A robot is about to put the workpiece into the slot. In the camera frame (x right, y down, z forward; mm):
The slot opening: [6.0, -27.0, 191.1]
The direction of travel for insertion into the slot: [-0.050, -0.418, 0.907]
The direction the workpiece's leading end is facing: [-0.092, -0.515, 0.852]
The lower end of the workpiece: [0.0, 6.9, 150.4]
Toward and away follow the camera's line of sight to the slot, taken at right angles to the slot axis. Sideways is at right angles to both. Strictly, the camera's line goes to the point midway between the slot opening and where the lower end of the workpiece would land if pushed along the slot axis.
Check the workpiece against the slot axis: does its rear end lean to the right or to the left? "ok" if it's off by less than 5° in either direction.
ok

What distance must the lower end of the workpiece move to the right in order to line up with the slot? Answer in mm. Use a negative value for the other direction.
10.8

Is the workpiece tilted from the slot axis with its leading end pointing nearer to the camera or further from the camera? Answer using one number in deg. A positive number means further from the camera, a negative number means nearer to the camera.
-7

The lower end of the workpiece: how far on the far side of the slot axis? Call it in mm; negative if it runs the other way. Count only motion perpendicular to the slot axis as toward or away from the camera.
12.1
